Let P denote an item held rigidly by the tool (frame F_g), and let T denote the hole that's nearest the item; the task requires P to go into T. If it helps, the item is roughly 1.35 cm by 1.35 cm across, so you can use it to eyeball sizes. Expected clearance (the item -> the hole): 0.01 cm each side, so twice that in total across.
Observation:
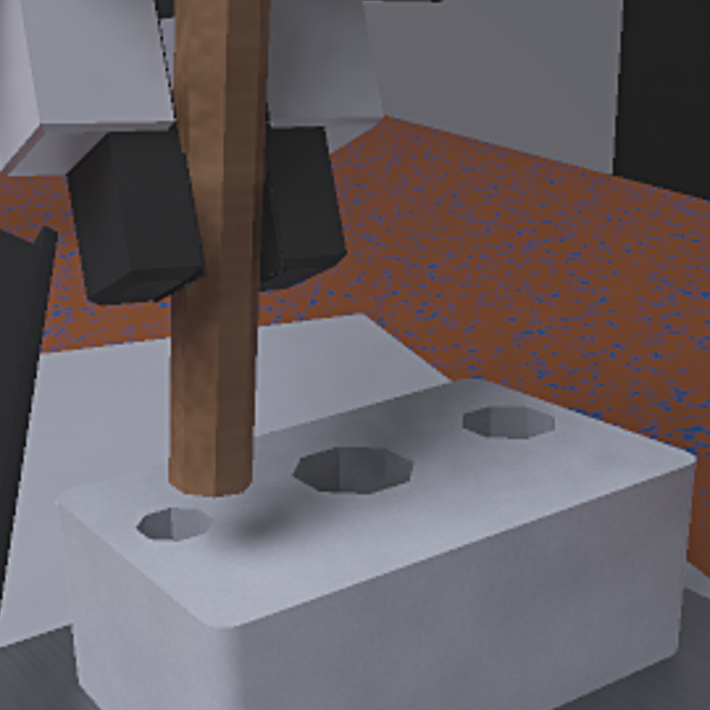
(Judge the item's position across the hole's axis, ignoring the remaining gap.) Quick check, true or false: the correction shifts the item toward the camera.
False
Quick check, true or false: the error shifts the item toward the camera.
True
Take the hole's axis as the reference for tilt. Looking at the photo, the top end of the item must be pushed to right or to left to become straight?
left
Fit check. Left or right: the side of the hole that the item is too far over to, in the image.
Right
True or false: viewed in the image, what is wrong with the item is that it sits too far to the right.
True
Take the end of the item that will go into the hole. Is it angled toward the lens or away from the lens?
Toward the lens
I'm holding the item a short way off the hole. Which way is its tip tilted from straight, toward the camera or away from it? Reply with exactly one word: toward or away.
toward
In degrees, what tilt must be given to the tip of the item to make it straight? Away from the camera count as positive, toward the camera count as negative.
+3°
